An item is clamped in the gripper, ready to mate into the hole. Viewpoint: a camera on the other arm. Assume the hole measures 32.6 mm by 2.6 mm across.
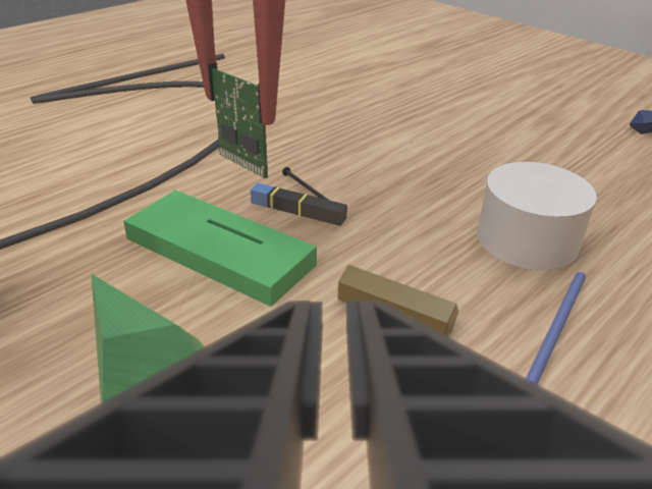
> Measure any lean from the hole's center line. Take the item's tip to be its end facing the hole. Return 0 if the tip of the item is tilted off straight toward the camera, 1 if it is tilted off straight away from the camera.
0

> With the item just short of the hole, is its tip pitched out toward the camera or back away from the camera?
Out toward the camera

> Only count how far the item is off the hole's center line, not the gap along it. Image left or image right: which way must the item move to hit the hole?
Image left

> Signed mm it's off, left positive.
-5.8 mm

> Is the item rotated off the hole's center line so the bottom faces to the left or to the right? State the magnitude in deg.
0°

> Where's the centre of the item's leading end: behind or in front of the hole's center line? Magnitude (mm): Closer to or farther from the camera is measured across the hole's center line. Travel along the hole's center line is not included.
in front, 4.6 mm

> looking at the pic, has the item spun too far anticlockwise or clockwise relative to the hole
clockwise

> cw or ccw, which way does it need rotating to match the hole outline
ccw

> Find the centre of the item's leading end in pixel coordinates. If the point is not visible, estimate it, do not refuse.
(243, 166)

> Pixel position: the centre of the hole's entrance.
(234, 231)

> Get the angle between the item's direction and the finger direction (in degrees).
0°

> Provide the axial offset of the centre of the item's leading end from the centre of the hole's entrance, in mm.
36.2 mm

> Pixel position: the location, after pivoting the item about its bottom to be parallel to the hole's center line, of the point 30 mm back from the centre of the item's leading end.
(238, 99)

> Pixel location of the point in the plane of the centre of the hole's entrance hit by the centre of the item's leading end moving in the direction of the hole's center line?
(247, 235)
